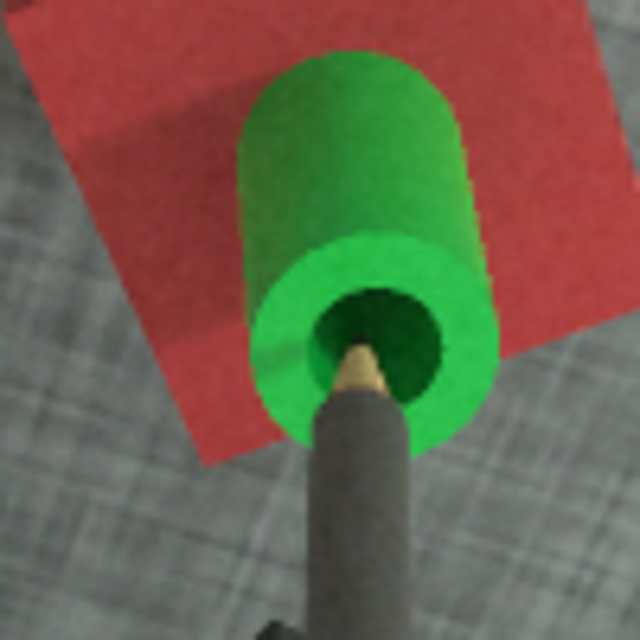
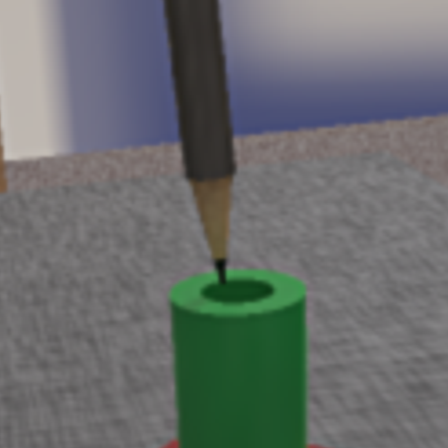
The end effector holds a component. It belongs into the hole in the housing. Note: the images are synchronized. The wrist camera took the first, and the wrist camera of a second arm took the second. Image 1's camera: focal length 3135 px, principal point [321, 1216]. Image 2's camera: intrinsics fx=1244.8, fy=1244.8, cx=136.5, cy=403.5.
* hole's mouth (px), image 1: [375, 351]
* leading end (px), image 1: [359, 336]
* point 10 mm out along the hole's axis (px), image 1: [383, 413]
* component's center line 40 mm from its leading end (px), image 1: [358, 594]
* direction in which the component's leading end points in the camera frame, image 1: [0.01, -0.65, 0.76]
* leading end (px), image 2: [222, 283]
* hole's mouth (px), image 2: [237, 290]
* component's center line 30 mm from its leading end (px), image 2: [199, 73]
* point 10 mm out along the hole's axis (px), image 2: [235, 223]
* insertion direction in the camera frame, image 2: [0.06, 0.91, 0.41]
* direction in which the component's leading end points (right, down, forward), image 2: [0.13, 0.90, 0.41]
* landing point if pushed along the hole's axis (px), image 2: [222, 289]
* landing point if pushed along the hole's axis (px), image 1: [358, 330]
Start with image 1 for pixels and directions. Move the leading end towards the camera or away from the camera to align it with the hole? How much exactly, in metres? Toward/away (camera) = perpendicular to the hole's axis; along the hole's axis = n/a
away, 0.0019 m
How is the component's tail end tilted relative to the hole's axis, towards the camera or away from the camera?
towards
